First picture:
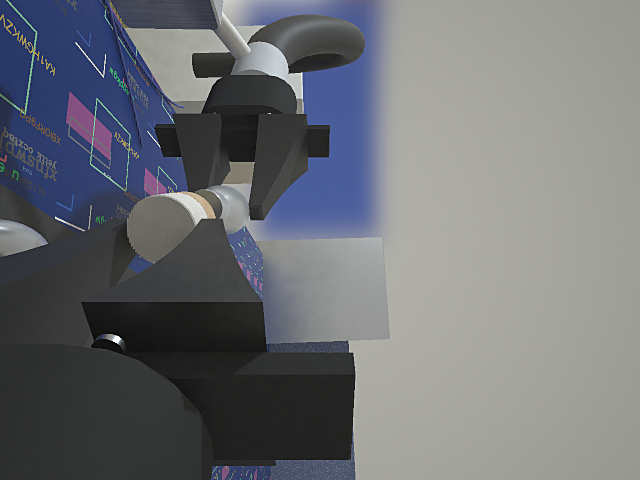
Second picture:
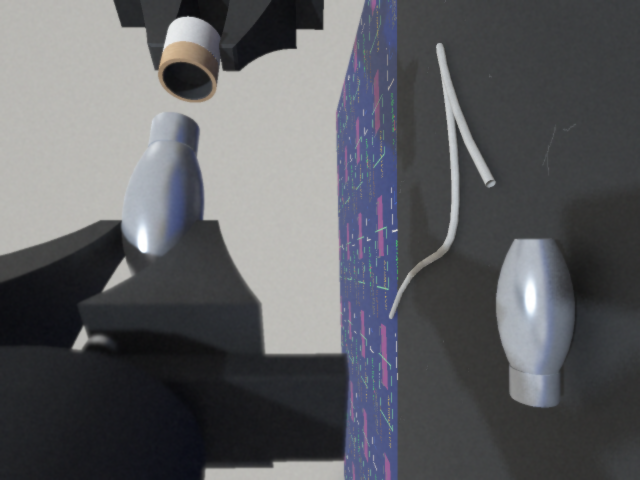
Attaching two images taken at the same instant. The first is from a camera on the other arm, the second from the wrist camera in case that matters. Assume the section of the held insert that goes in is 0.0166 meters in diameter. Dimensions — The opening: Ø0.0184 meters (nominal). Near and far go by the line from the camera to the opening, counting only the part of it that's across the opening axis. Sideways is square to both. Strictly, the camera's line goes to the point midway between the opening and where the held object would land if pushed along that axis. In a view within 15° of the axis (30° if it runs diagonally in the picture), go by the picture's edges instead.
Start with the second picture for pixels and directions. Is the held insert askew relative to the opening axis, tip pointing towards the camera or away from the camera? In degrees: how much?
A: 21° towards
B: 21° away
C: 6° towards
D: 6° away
C

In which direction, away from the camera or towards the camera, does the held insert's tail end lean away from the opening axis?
away

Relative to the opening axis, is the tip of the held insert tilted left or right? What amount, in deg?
left, 2°

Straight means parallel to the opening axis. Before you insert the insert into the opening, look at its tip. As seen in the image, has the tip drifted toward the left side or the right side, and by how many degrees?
The left side, 2 degrees

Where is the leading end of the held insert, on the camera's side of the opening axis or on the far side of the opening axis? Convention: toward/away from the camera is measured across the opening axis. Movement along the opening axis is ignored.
camera's side

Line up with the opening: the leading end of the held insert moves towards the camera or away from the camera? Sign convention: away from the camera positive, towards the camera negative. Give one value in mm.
+3
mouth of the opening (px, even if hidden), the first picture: (186, 221)
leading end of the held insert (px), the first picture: (204, 208)
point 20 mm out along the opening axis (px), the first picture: (201, 216)
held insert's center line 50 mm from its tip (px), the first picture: (230, 211)
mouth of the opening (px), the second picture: (187, 81)
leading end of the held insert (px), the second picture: (176, 125)
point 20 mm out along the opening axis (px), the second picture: (180, 120)
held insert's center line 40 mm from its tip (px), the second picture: (162, 228)
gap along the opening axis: 25 mm
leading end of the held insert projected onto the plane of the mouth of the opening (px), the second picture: (186, 76)
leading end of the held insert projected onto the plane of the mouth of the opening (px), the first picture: (185, 213)
